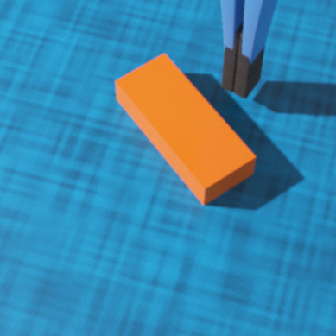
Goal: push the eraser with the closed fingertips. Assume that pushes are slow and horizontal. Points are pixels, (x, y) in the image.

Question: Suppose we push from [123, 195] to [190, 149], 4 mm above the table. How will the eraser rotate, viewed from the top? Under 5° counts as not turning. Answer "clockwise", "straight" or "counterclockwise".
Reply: counterclockwise
